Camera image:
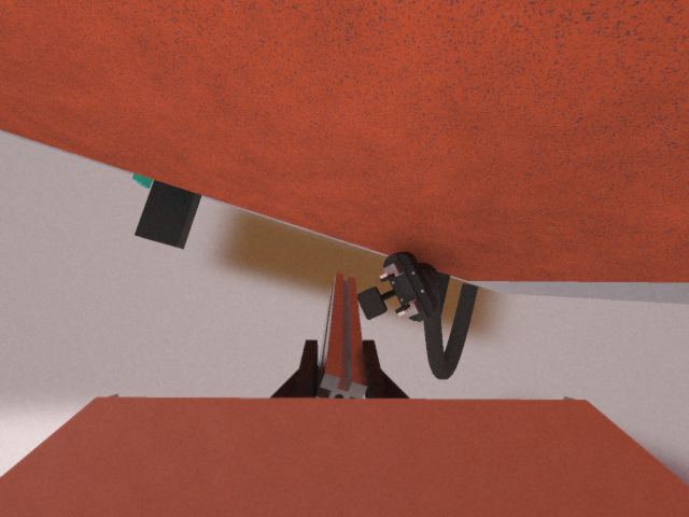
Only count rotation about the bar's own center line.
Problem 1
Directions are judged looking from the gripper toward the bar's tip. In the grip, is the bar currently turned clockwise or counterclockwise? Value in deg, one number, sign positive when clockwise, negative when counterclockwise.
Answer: 19
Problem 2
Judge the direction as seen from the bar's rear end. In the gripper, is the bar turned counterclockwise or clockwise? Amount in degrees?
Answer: Clockwise, 19°
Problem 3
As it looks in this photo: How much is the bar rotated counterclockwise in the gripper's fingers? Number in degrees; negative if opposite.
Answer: -19
